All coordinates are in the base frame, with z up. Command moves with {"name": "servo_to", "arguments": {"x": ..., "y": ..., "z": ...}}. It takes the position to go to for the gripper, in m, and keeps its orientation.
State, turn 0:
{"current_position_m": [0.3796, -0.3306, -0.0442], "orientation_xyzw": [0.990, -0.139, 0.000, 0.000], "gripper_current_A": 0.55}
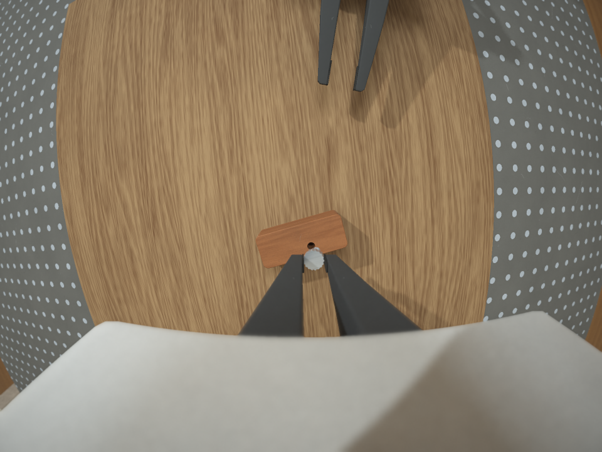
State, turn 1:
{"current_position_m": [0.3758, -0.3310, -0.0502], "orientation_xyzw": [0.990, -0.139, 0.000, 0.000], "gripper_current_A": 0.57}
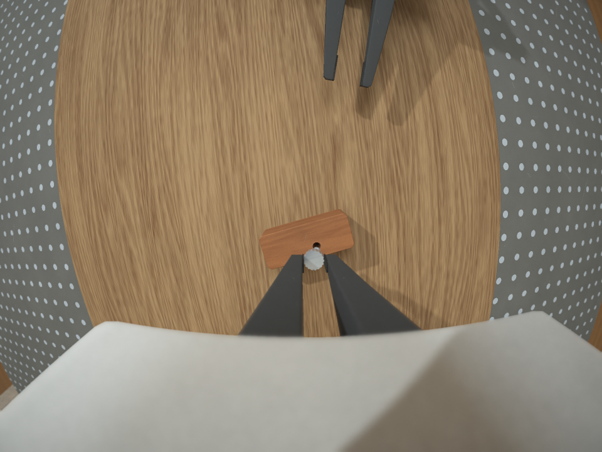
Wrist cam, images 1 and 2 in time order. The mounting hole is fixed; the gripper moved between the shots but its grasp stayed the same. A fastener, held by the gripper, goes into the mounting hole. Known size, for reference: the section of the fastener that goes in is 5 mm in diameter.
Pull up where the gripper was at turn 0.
[0.3796, -0.3306, -0.0442]
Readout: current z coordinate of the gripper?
-0.0502
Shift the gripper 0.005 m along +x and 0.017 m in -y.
{"name": "servo_to", "arguments": {"x": 0.3808, "y": -0.3480, "z": -0.0502}}
